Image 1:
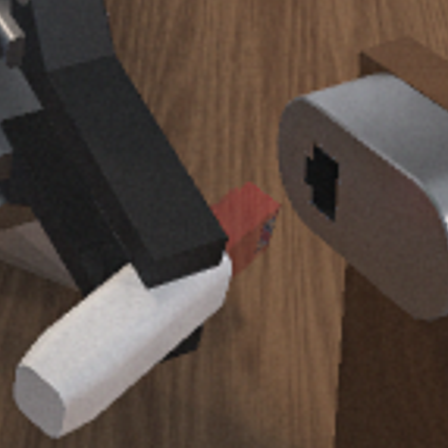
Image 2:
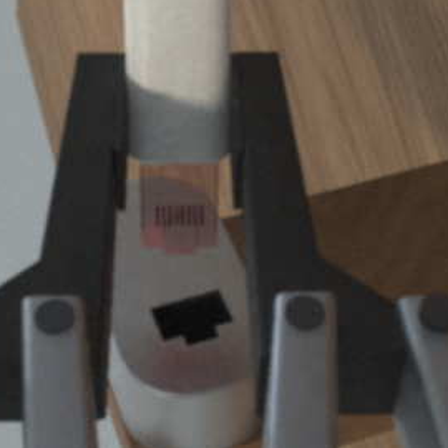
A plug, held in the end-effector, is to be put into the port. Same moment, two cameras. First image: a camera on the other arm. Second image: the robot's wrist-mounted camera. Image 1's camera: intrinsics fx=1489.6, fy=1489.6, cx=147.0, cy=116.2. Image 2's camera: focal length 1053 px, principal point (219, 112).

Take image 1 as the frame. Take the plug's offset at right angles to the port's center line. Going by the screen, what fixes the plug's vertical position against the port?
Bring it higher
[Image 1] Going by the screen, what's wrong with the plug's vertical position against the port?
It's low
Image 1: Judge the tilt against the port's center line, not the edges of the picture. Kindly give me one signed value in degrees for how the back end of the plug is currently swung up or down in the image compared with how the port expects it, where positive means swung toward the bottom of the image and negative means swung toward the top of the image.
+17°
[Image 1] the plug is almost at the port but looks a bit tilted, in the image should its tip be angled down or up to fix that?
its tip should be angled down.
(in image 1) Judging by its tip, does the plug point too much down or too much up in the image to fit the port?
up
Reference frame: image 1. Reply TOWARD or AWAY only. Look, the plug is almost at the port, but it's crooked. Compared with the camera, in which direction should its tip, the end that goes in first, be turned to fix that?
TOWARD
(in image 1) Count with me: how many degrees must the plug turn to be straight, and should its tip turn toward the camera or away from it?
11 degrees, toward the camera.
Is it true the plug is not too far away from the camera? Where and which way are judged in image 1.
Yes
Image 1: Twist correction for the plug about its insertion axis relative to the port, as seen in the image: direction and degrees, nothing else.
counterclockwise 18°
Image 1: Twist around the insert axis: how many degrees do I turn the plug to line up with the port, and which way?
18°, counterclockwise
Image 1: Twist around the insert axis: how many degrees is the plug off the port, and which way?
18°, clockwise
